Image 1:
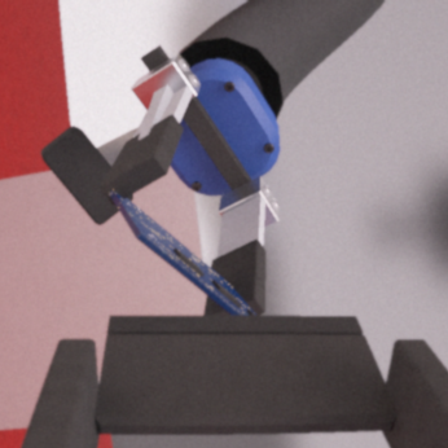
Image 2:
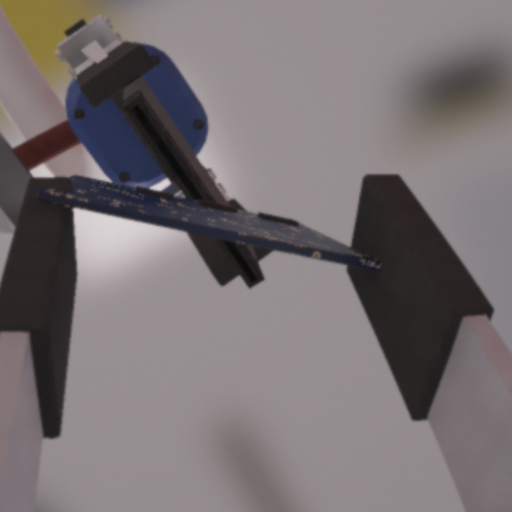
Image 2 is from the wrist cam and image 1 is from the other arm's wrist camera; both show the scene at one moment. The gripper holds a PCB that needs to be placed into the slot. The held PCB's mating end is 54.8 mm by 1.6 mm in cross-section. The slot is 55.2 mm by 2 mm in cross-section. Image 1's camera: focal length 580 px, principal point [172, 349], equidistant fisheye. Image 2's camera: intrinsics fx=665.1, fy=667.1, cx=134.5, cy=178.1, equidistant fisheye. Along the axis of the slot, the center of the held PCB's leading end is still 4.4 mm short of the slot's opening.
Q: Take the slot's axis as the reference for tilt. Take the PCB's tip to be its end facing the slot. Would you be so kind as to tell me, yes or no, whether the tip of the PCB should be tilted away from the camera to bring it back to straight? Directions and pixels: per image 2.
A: No

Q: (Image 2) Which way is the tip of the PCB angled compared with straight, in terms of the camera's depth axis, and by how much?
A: Away from the camera, 15.4°

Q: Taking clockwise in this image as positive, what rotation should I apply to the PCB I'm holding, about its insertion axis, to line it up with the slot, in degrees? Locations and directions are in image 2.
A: +43.6°

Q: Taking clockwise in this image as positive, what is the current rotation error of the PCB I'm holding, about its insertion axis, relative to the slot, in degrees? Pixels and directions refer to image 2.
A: -43.6°

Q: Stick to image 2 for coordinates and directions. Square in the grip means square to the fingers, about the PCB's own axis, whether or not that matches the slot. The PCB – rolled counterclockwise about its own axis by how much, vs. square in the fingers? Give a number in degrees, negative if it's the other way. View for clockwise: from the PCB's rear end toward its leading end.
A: -12.6

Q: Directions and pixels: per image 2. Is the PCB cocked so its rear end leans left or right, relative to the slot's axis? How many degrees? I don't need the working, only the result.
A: 3.4 degrees right

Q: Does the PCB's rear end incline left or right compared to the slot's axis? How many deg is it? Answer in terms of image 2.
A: 3.4 degrees right

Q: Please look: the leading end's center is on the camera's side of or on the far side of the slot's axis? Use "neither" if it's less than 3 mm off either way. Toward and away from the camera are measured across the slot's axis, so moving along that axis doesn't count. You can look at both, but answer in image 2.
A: neither

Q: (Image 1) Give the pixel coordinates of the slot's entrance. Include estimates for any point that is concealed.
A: [234, 322]

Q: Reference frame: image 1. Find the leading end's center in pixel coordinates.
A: [224, 305]

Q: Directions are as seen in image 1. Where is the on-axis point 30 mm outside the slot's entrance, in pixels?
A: [225, 262]

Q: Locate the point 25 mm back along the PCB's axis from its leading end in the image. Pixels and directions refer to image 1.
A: [196, 270]

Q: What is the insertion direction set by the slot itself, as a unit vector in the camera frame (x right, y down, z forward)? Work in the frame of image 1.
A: [0.00, 0.60, -0.80]

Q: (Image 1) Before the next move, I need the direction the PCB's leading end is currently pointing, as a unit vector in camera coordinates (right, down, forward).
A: [0.23, 0.46, -0.86]

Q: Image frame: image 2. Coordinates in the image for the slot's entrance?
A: [198, 198]

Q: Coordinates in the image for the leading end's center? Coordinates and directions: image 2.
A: [187, 202]

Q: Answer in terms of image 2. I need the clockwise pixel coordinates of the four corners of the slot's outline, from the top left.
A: [131, 110], [138, 105], [257, 278], [250, 282]

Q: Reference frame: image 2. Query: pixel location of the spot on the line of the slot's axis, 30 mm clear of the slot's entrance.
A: [210, 249]

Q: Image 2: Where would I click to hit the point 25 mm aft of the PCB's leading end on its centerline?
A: [196, 212]

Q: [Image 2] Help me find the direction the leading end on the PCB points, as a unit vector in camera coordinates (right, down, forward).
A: [0.01, -0.04, 1.00]

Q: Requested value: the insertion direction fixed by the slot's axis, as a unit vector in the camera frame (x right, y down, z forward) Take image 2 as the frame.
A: [0.00, -0.31, 0.95]

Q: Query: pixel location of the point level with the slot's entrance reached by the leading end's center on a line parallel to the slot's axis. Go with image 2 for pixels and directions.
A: [186, 195]

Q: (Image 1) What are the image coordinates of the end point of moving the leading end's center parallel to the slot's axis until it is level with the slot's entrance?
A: [225, 315]

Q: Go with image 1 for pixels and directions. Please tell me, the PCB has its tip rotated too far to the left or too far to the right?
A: Too far to the right.
